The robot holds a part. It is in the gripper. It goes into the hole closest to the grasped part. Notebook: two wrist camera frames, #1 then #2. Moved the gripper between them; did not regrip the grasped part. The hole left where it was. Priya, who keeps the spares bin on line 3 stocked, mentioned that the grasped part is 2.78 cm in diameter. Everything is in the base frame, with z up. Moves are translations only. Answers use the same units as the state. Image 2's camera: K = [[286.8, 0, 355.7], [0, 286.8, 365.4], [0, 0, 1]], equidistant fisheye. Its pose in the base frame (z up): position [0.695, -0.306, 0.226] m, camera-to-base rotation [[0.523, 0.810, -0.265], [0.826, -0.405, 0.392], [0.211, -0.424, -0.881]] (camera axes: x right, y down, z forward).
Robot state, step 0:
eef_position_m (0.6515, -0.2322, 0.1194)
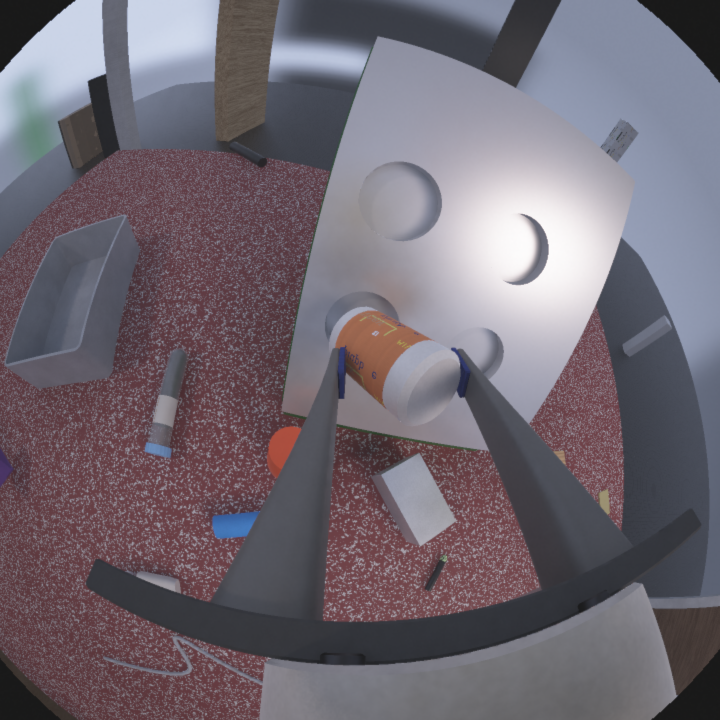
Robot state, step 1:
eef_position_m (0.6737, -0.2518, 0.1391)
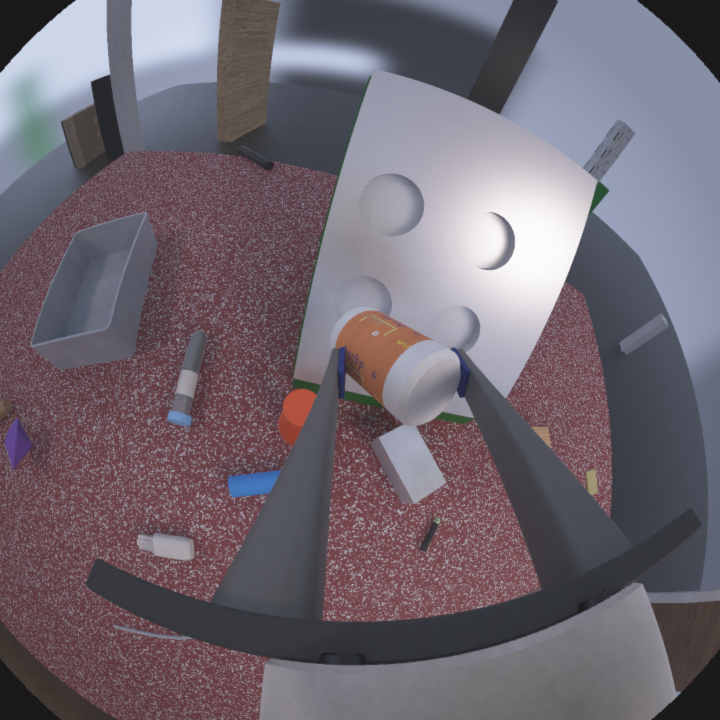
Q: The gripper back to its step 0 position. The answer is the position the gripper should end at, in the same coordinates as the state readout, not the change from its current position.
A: (0.6515, -0.2322, 0.1194)
